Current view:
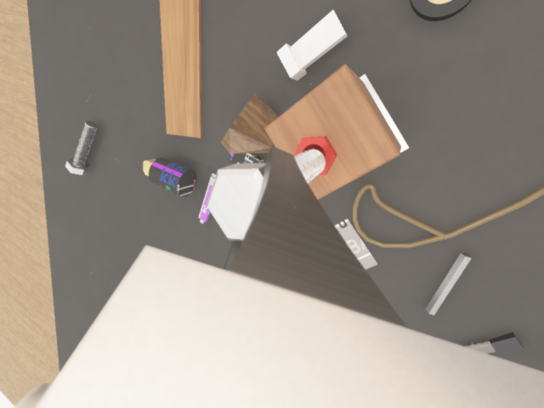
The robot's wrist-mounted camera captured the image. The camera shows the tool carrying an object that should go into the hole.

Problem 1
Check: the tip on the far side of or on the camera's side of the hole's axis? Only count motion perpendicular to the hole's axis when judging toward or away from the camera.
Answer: Camera's side
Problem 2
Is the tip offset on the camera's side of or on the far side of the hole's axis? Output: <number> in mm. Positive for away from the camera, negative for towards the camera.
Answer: -3
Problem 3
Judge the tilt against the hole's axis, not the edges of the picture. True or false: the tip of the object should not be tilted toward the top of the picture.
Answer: True
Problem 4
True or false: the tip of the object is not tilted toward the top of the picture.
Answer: False
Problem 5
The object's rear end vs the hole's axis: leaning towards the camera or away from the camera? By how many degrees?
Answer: 1 degree towards
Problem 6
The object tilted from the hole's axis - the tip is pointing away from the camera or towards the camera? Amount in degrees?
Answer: 1 degree away
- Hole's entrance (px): (313, 156)
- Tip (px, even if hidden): (312, 161)
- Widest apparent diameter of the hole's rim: 25 px
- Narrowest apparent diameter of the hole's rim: 24 px
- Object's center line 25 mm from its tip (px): (300, 169)
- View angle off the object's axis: 18 degrees
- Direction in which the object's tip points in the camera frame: [0.40, -0.30, 0.87]
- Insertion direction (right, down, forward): [0.43, -0.25, 0.87]
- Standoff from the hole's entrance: 14 mm
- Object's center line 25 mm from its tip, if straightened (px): (298, 167)
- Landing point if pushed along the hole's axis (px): (319, 159)
